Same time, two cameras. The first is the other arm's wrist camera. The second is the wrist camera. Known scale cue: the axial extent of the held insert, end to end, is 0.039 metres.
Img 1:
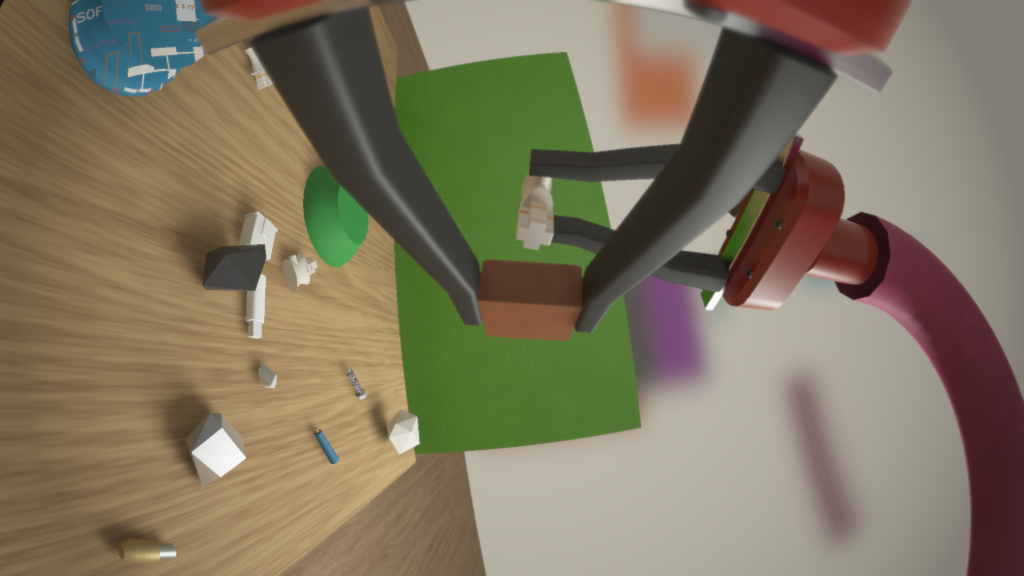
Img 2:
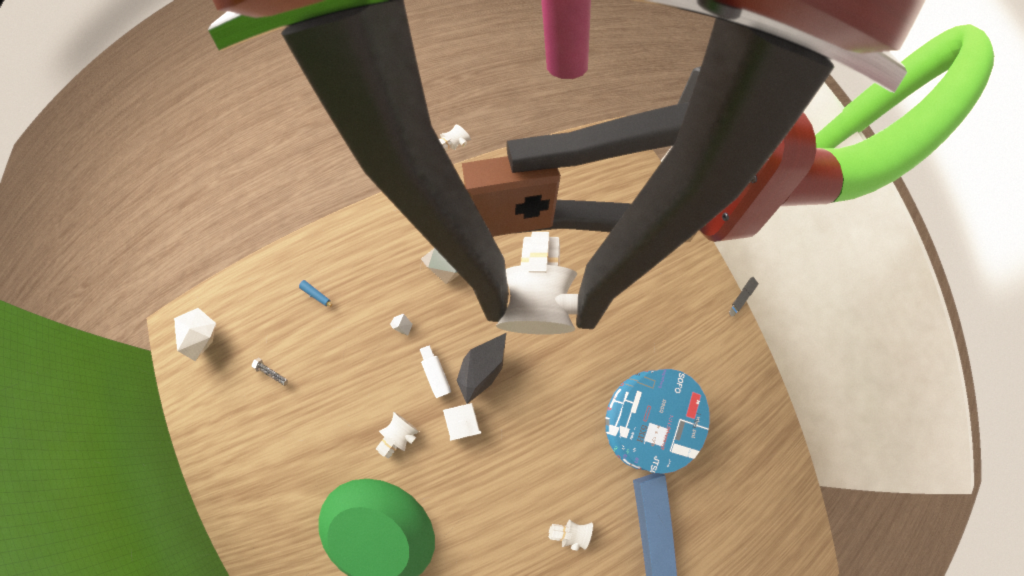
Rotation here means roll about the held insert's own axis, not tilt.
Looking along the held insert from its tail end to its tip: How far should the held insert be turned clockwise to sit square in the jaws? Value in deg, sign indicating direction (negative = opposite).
7.6
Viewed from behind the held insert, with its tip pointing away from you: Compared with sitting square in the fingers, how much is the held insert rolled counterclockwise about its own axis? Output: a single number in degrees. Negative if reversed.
7.6
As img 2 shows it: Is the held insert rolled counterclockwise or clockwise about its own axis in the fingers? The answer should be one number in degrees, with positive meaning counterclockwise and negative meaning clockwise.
7.6
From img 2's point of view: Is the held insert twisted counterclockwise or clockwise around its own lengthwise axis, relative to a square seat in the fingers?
Counterclockwise
